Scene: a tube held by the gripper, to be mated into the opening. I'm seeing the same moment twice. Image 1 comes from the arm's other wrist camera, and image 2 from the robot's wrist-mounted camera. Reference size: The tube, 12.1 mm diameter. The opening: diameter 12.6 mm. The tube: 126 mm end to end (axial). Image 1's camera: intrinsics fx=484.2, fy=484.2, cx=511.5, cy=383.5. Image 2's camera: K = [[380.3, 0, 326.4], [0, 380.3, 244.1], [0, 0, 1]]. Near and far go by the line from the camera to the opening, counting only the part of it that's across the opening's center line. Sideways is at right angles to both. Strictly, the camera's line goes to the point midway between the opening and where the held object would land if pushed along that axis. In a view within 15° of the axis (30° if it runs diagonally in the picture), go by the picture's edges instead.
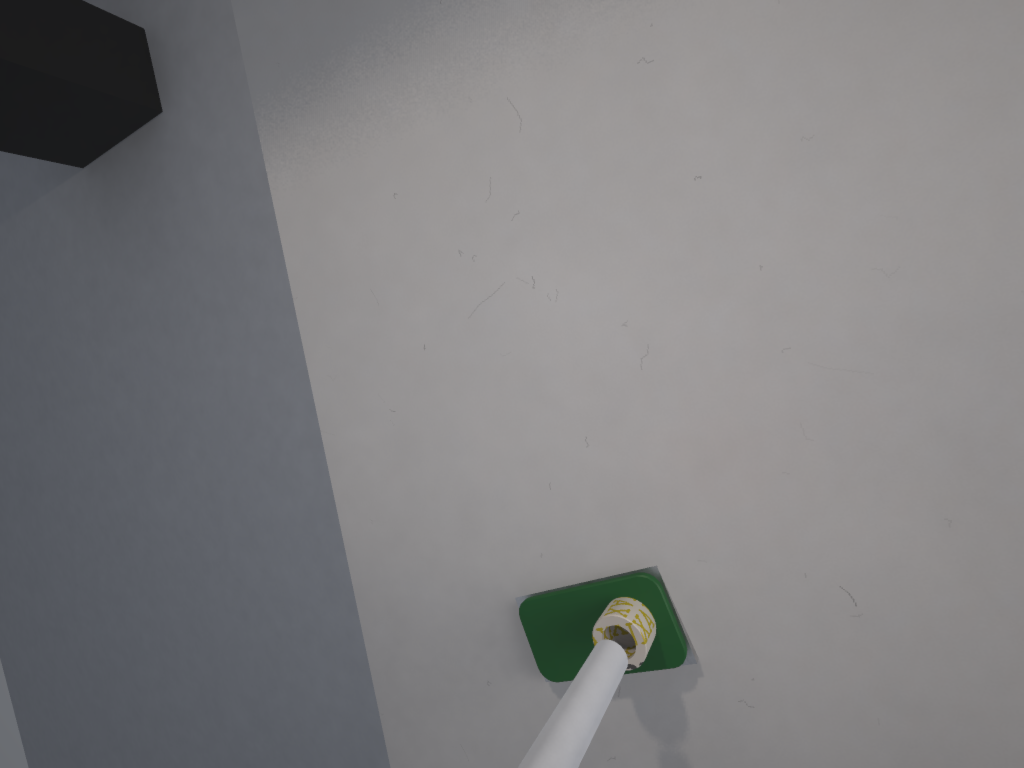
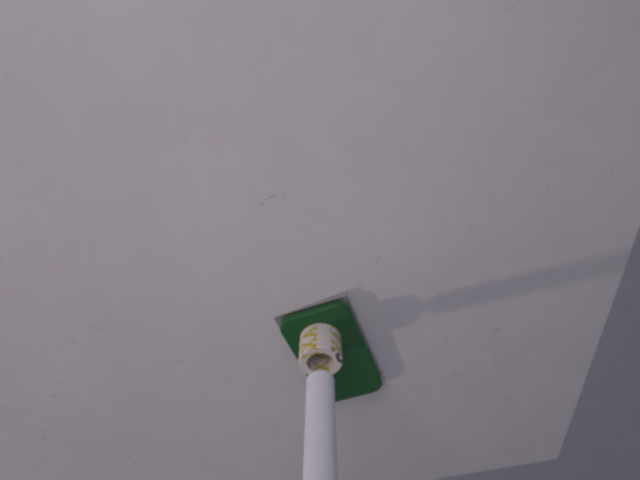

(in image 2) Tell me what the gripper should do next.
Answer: It's lined up and straight, so guide it straight in.
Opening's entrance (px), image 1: x=618, y=642
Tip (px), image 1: x=610, y=657
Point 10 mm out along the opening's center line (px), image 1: x=610, y=657
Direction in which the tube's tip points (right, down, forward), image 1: [0.48, -0.05, 0.88]
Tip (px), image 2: x=320, y=380
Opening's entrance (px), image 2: x=320, y=362
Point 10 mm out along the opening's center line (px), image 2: x=320, y=380
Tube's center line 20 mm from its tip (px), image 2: x=320, y=422
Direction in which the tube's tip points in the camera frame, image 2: [-0.01, -0.52, 0.85]
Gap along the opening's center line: 9.5 mm
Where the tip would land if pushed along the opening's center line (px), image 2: x=320, y=362
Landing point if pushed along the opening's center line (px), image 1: x=618, y=642
